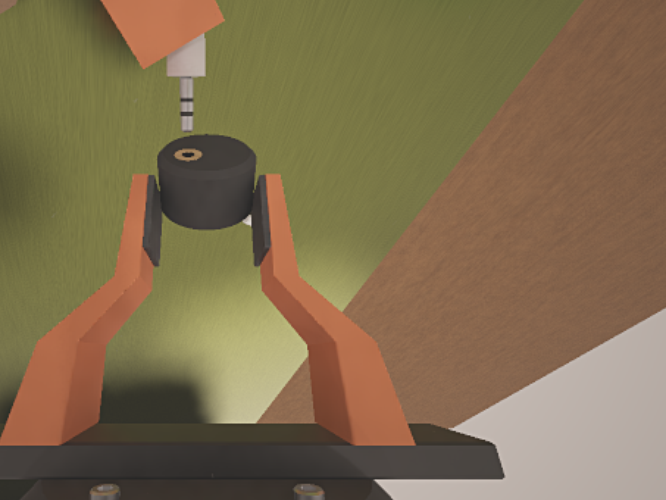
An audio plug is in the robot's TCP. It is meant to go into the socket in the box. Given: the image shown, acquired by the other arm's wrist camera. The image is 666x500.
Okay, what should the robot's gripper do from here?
Swing the audio plug's back end 14 degrees nearer to the camera, pivoting on its tip. Shift the audio plug 3 mm further from the camera. Then guide it straight in.
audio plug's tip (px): (187, 131)
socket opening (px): (188, 154)
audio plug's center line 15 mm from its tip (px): (186, 72)
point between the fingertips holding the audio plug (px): (185, 43)
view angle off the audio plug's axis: 83 degrees

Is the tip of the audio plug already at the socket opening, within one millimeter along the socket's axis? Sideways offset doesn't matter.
no
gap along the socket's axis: 8 mm
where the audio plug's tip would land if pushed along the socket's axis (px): (188, 159)
